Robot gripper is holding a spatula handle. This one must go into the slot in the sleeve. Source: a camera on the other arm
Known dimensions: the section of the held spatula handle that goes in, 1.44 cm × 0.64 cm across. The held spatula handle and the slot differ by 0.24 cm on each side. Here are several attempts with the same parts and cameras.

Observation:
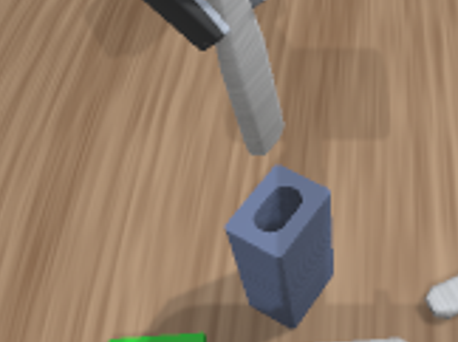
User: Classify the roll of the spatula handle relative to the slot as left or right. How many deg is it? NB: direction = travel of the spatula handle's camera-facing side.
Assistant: 0 deg
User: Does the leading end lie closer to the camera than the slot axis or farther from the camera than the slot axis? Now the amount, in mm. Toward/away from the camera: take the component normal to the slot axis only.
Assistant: 5.7 mm farther
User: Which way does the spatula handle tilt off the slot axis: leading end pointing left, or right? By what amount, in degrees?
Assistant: 4 deg right

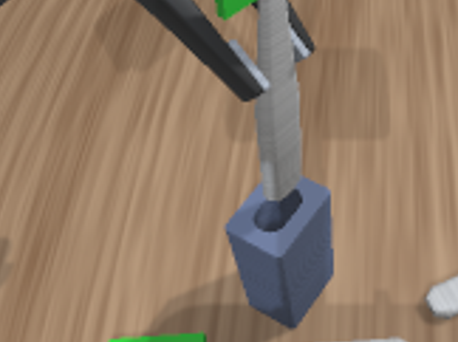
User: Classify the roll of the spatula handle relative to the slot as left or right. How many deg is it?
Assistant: 8 deg left
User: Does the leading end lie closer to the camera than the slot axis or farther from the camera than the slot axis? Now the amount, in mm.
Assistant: 0.8 mm farther
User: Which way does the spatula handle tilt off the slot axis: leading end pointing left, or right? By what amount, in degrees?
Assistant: 3 deg left

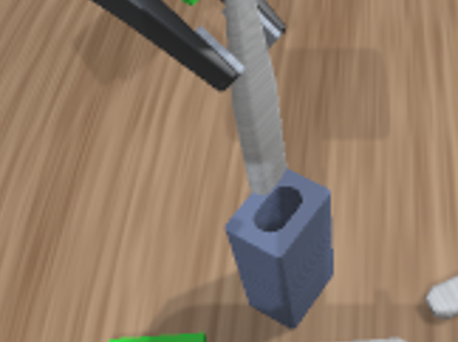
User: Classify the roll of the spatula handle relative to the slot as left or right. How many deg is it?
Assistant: 0 deg
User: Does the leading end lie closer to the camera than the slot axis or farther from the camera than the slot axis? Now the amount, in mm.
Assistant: 1.2 mm closer
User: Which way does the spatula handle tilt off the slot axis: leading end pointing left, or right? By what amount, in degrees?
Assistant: 0 deg

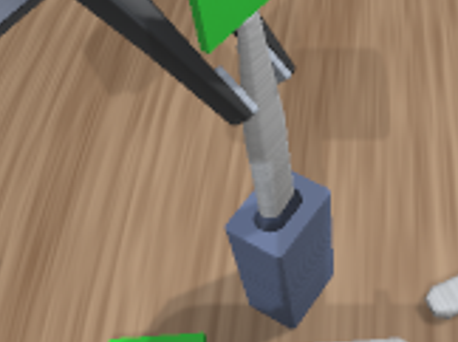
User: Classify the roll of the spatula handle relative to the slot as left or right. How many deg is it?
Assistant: 0 deg
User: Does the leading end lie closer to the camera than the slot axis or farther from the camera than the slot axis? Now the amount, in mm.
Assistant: 0.0 mm
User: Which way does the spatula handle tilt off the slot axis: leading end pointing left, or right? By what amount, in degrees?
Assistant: 0 deg

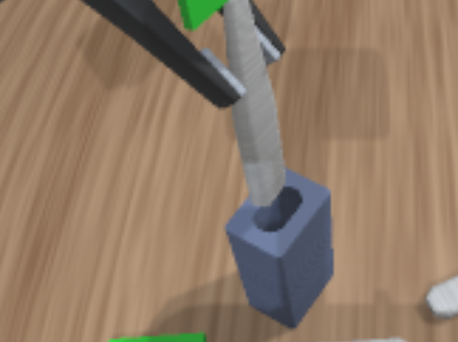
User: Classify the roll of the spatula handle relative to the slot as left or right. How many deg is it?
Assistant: 0 deg
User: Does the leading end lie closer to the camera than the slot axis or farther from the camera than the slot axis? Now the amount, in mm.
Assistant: 0.3 mm closer
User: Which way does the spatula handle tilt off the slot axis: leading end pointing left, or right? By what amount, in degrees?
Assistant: 0 deg

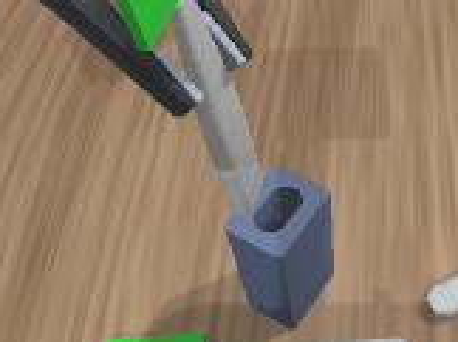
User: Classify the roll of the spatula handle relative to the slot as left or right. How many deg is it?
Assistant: 16 deg right
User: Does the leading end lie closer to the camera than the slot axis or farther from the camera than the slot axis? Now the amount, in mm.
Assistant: 8.7 mm closer
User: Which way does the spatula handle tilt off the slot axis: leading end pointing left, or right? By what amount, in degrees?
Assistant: 4 deg right

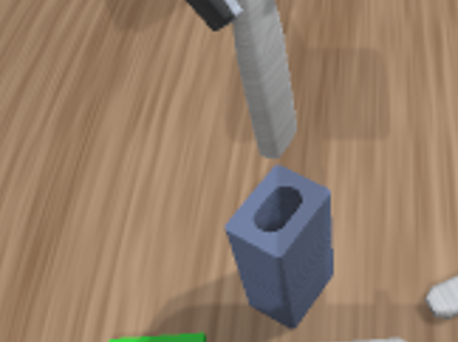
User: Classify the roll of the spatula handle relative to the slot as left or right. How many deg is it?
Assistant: 3 deg right
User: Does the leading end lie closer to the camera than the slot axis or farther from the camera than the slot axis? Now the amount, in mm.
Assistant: 3.0 mm closer
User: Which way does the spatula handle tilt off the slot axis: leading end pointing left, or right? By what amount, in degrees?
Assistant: 2 deg right

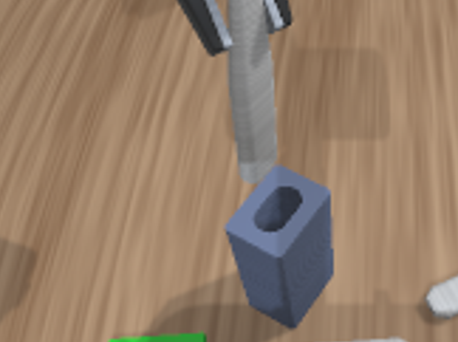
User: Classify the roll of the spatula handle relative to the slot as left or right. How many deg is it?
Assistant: 0 deg
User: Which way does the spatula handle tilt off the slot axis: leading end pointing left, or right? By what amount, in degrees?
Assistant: 4 deg left
